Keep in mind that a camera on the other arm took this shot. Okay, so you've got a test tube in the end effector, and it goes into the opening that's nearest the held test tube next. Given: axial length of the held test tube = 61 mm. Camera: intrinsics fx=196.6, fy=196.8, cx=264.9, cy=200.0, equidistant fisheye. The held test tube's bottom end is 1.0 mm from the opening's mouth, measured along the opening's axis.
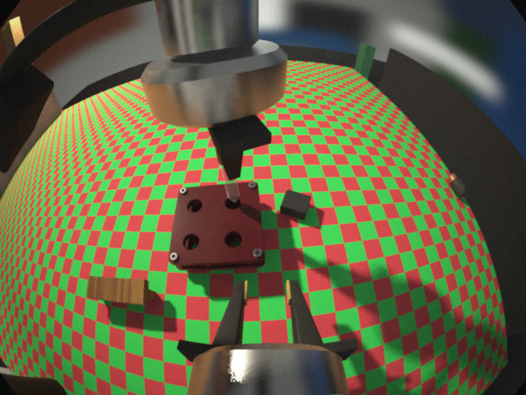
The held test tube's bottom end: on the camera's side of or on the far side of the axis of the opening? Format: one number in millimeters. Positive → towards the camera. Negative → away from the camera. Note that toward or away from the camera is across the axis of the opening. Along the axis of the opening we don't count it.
-0.2
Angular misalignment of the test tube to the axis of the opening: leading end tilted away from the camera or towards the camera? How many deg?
0°
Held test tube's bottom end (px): (234, 201)
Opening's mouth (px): (233, 202)
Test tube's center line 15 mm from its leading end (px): (232, 190)
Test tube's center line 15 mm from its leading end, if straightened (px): (232, 190)
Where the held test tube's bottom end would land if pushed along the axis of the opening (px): (234, 202)
